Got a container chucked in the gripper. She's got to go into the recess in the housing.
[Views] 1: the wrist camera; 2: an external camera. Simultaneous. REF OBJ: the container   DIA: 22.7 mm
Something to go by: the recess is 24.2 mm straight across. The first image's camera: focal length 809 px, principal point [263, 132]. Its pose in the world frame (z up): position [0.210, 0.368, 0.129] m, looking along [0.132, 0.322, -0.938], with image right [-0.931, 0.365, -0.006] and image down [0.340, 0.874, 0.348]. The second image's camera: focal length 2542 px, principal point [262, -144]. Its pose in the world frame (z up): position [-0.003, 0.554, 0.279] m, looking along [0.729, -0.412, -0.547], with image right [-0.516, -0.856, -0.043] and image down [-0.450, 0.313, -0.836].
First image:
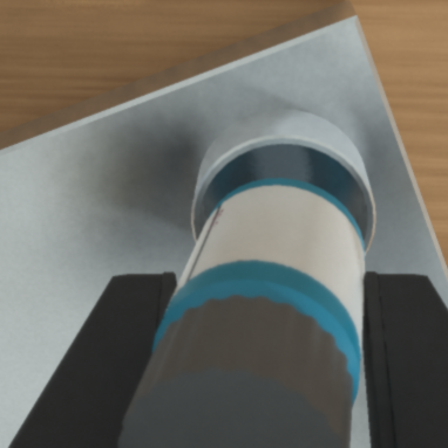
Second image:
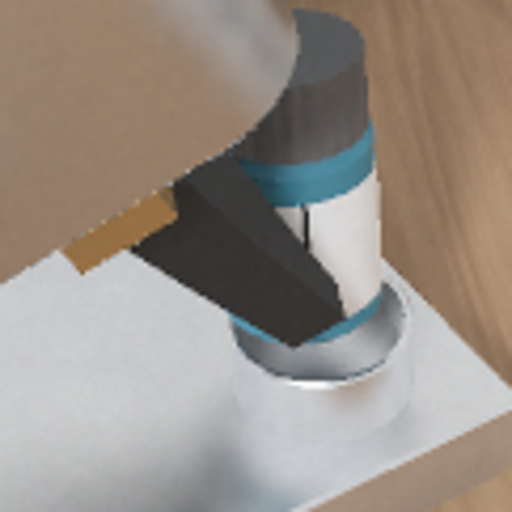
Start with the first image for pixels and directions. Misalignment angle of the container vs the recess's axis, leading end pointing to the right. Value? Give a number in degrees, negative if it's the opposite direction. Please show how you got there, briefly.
Leading end at [283, 246]
30 mm back along its center line: [251, 380]
If it were straight, that would be at [288, 381]
The difference has a component of 37.3 px to the left
At about 9.41 px/mm, that's 37.3 / 9.41 = 4.0 mm
Its rear end leans asin(4.0 / 30) = 8° that way, so its leading end points to the right
Final answer: 8
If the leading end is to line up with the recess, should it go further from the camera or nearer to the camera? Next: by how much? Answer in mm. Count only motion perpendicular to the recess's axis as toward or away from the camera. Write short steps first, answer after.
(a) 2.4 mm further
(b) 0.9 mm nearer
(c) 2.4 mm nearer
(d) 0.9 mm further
The first image: leading end at [283, 246], recess at [283, 221]
The second image: leading end at [304, 305], recess at [320, 318]
Let g be the gap along the axis, d the offset away from the first image's camera, and s the offset to the right in the first image
s ≈ -0.1 mm
In the first image it looks 3.4 mm out along the axis: 0.45 g + 0.89 d = 3.4
In the second image it looks 1.8 mm out along the axis: 0.73 g - 0.14 d - 0.67 s = 1.8
Solving: g = 2.8 mm, d = 2.4 mm
Final answer: c
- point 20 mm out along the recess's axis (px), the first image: [286, 297]
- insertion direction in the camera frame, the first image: [0.01, -0.35, 0.94]
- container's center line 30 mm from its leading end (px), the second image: [290, 125]
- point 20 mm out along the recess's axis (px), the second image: [316, 211]
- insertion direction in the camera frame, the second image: [0.04, 0.84, 0.55]
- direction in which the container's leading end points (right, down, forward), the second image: [0.07, 0.90, 0.43]
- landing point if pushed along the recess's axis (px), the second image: [304, 320]
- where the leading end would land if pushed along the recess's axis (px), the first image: [283, 236]
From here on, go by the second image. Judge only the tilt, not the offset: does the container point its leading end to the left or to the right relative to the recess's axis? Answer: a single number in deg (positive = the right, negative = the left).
1
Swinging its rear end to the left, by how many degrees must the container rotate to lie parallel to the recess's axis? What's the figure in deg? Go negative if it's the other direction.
-1
